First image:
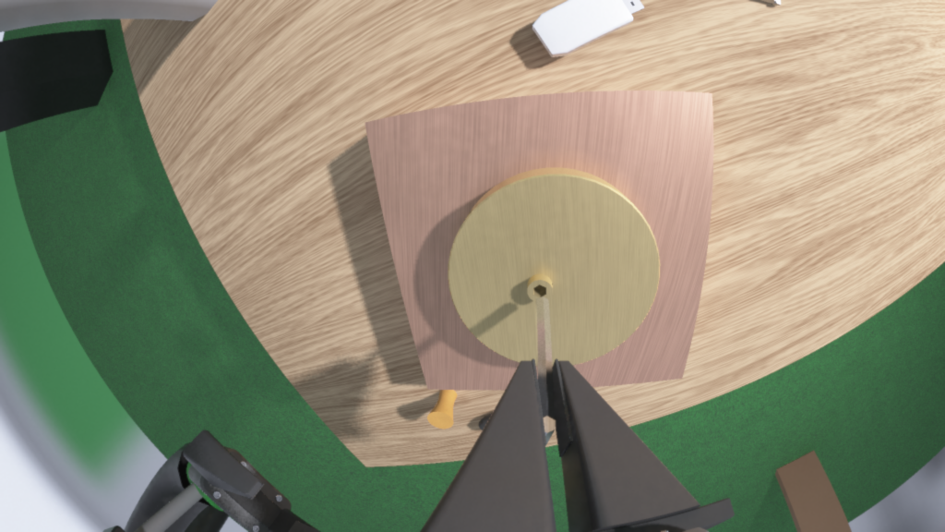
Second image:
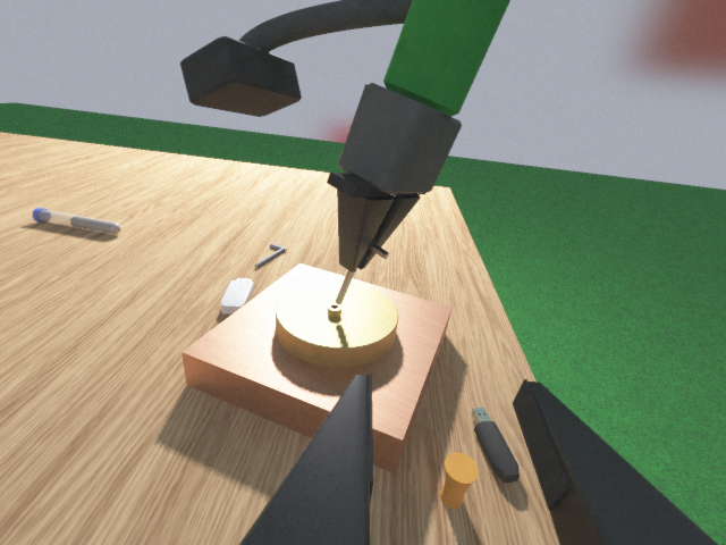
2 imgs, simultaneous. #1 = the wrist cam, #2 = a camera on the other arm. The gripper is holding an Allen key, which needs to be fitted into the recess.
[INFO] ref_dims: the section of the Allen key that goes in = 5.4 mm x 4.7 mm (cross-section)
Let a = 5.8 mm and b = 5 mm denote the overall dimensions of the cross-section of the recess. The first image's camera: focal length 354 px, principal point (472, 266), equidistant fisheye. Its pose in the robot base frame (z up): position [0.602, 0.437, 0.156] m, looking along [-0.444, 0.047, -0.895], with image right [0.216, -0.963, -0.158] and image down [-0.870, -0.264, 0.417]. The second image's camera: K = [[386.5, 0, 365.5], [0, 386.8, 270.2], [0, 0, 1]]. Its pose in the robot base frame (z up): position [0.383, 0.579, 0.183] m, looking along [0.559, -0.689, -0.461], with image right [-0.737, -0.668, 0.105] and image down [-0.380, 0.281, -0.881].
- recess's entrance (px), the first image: (539, 291)
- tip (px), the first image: (541, 301)
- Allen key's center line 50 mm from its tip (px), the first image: (545, 423)
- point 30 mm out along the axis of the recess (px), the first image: (540, 337)
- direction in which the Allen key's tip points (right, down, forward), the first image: [0.11, -0.64, 0.76]
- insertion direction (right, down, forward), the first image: [0.16, -0.42, 0.89]
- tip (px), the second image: (338, 302)
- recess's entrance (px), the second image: (334, 306)
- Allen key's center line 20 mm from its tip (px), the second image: (347, 280)
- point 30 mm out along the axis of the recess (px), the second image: (337, 268)
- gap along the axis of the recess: 3.7 mm
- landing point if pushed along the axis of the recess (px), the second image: (337, 307)
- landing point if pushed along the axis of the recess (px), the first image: (541, 296)
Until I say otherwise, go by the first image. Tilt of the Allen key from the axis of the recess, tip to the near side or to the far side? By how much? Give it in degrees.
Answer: near side, 15 deg
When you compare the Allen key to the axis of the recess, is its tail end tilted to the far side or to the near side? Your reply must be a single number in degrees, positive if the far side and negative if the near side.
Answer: 15
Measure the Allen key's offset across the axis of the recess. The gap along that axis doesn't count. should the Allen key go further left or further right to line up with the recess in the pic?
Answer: further left
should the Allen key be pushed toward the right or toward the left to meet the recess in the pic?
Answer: toward the left
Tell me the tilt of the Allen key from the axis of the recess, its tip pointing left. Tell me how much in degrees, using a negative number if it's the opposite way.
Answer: 1
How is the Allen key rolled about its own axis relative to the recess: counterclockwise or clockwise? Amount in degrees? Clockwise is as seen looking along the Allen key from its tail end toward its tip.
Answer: clockwise, 11 deg
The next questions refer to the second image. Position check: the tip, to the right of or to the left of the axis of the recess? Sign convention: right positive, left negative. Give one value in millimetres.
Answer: 2.3
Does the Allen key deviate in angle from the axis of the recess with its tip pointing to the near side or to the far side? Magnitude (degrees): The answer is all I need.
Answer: far side, 5 deg
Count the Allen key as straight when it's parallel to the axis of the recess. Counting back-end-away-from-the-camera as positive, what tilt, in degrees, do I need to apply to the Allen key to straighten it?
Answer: 5 degrees
